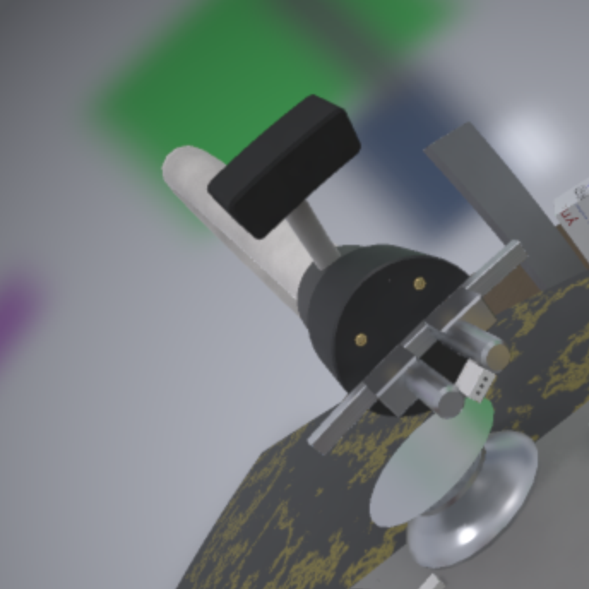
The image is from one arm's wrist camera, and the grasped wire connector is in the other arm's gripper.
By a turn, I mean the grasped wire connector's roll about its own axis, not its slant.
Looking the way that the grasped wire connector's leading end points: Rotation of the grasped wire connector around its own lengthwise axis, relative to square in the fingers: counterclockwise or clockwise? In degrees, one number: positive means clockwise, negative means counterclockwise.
18
